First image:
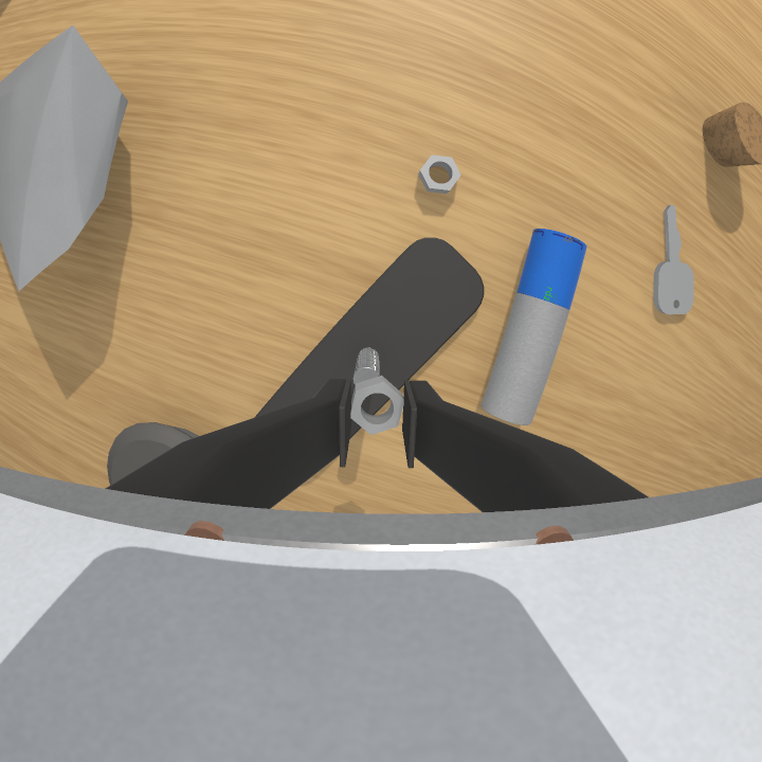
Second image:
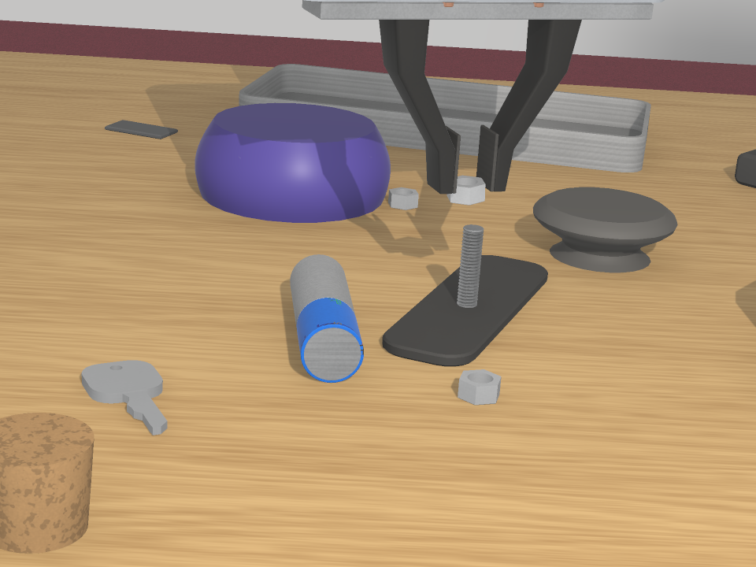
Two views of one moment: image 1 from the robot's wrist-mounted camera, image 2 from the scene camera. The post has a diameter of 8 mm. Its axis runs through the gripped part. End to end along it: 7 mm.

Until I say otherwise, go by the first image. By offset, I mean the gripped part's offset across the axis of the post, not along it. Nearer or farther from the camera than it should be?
farther
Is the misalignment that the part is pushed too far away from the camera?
Yes
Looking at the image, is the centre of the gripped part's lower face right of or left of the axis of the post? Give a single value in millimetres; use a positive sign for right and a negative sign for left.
+2.9
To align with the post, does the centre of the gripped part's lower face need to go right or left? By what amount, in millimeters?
2.9 mm left
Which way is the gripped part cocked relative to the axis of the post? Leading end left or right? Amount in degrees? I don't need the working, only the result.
4° left
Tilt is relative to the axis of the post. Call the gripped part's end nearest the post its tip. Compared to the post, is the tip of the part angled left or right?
Left.
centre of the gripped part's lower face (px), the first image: (375, 400)
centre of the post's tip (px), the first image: (366, 379)
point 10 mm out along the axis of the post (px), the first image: (365, 389)
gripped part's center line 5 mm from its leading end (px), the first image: (376, 406)
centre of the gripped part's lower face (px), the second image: (465, 199)
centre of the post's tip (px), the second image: (473, 227)
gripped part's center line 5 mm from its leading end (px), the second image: (466, 186)
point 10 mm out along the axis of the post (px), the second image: (475, 201)
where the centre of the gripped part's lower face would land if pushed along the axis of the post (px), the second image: (463, 225)
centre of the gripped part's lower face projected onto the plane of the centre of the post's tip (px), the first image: (375, 389)
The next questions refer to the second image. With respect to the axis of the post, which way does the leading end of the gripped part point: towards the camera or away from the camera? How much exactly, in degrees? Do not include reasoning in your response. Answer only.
3° away
